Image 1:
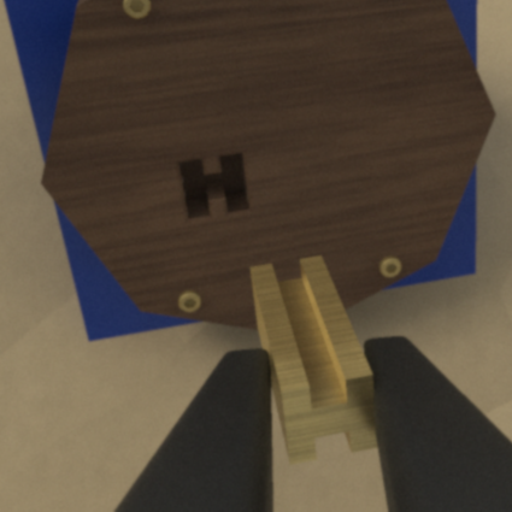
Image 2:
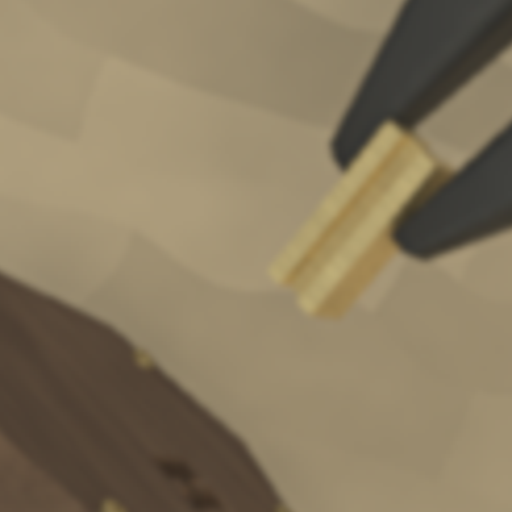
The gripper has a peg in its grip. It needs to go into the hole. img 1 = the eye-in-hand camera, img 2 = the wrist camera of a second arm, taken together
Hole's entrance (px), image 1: [215, 187]
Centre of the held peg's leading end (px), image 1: [289, 292]
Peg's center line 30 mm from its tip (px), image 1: [325, 403]
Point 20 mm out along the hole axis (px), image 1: [223, 232]
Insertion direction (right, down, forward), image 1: [-0.17, -0.42, 0.89]
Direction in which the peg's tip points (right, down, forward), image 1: [-0.17, -0.38, 0.91]
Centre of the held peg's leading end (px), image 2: [303, 295]
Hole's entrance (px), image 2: [191, 483]
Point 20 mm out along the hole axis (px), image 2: [260, 404]
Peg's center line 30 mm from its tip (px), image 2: [412, 164]
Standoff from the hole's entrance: 38.6 mm
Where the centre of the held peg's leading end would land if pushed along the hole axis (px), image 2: [169, 450]
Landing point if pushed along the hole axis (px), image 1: [259, 194]
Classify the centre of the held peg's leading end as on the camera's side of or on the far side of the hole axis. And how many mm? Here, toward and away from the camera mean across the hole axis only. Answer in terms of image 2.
Far side, 6.3 mm
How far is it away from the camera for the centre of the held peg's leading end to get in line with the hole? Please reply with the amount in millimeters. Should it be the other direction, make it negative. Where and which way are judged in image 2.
-6.3
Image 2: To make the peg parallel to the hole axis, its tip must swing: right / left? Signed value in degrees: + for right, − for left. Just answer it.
-1
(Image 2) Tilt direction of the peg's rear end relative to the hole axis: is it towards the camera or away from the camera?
Towards
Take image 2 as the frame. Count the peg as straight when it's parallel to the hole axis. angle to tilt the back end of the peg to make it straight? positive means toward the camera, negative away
-2°
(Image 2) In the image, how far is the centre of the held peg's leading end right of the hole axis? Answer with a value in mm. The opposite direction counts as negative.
-7.1
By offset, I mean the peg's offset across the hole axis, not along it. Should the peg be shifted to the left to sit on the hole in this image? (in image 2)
No
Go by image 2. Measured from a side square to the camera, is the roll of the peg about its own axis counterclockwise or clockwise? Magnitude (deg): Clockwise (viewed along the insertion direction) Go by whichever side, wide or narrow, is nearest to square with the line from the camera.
Can't tell exactly from this view: probably between 30° clockwise and 0°. I'd look again from closer, or from another side.
